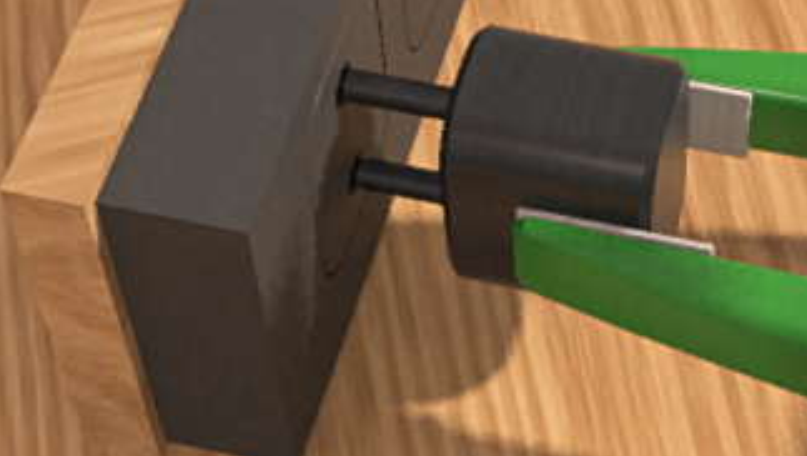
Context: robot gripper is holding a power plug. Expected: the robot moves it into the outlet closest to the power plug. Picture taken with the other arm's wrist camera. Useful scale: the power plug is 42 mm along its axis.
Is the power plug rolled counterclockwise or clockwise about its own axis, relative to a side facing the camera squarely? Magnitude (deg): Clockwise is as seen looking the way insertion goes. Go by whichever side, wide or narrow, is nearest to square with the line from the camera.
34° clockwise
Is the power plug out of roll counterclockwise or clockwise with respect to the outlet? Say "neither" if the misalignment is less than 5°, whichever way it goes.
neither
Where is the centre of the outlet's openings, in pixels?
(349, 131)
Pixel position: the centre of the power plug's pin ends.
(351, 128)
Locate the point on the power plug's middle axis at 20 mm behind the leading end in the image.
(502, 158)
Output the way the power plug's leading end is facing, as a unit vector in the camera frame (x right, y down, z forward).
[-0.98, -0.19, 0.12]
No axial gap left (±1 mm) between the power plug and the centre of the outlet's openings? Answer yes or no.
Yes
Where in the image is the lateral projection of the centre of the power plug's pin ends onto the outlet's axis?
(351, 131)
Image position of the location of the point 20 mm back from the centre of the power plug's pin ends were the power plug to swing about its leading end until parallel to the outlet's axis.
(502, 158)
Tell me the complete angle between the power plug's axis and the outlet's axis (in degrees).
0
